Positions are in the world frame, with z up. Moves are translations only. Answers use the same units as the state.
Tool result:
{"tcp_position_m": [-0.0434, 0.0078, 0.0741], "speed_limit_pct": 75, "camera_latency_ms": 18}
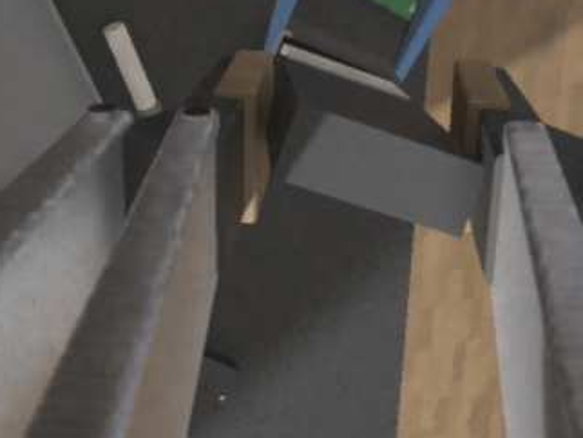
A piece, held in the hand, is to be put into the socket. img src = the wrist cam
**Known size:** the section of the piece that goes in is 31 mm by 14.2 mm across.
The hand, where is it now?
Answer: [-0.0434, 0.0078, 0.0741]
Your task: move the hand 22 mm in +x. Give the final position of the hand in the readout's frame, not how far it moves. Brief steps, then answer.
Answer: Now at [-0.0434, 0.0078, 0.0741]
Move by [0.0220, 0.0000, 0.0000]
x: -0.0434 + 0.0220 = -0.0214
y: 0.0078 + 0.0000 = 0.0078
z: 0.0741 + 0.0000 = 0.0741
So: [-0.0214, 0.0078, 0.0741]
